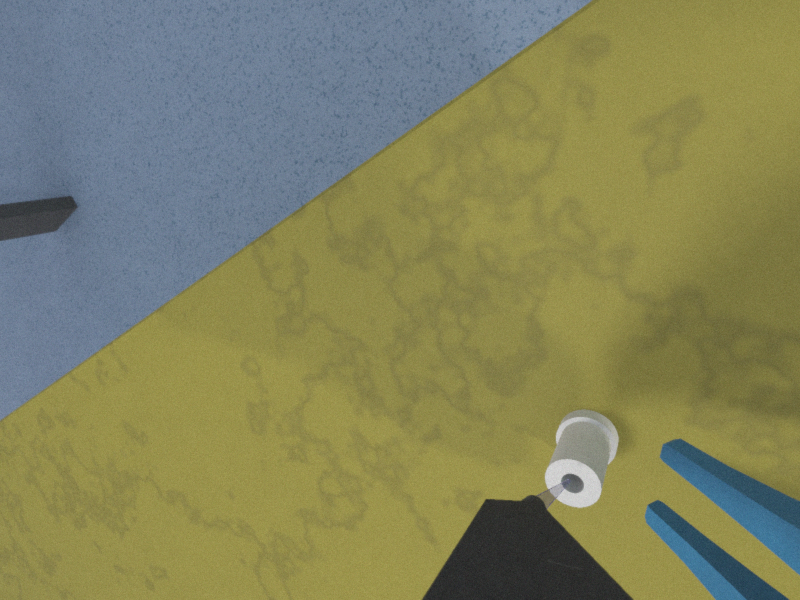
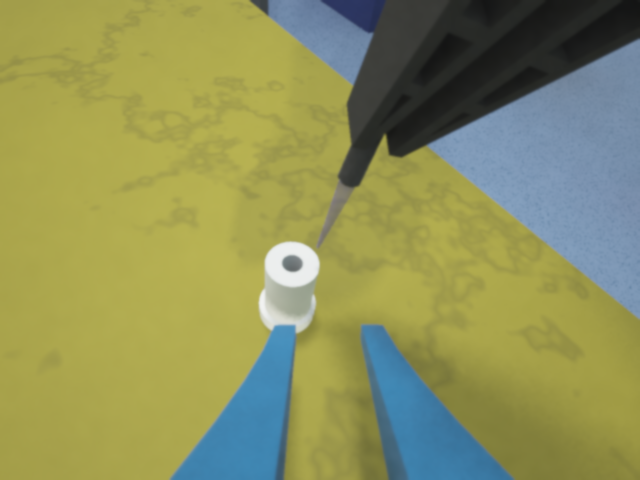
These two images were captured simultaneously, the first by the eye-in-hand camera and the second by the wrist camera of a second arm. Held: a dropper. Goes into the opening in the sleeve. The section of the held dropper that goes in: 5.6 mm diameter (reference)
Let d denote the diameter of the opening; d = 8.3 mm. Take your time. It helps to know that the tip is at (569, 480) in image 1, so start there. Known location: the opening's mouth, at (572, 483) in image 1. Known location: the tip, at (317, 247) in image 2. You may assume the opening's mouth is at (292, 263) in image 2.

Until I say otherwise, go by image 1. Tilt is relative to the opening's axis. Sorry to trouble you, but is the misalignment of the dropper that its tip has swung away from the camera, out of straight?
Yes
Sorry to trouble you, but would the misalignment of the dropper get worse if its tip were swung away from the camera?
Yes
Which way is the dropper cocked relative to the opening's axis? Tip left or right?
Right
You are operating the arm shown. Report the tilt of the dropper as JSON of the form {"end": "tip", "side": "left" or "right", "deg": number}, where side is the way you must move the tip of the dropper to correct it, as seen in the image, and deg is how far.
{"end": "tip", "side": "left", "deg": 14}
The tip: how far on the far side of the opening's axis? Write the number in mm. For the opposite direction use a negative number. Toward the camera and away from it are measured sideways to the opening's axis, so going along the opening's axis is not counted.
-8.2
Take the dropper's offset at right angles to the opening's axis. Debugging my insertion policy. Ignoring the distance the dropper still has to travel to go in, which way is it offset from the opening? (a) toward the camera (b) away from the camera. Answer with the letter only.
a
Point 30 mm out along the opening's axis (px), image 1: (555, 536)
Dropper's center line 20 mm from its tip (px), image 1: (546, 498)
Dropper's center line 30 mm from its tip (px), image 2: (349, 177)
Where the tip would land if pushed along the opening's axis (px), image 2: (314, 264)
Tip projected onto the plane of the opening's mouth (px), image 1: (574, 464)
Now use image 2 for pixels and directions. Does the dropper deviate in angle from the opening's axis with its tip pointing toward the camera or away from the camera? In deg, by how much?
Toward, 14°
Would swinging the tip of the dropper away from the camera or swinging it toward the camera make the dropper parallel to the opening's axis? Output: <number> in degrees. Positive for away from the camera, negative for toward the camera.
+14
